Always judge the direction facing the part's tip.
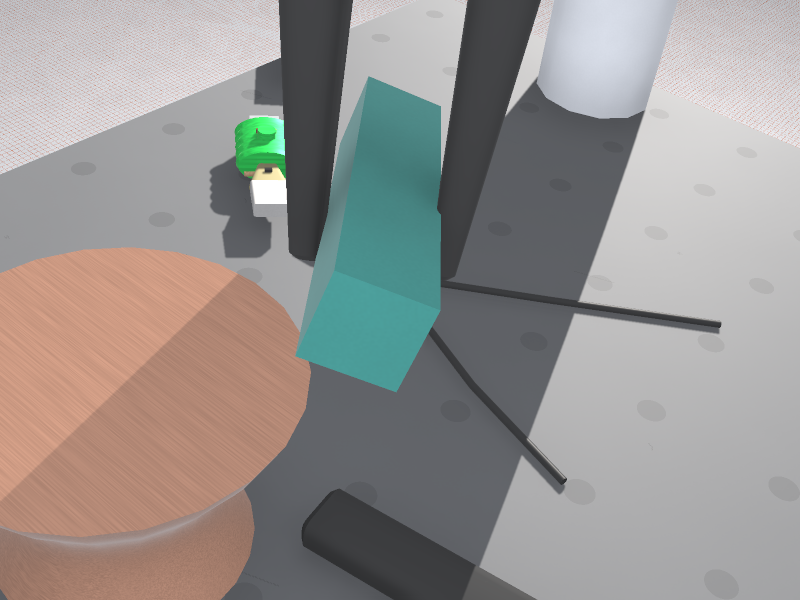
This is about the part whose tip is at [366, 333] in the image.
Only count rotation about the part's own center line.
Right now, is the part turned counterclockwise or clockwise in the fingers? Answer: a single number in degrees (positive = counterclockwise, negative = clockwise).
-16
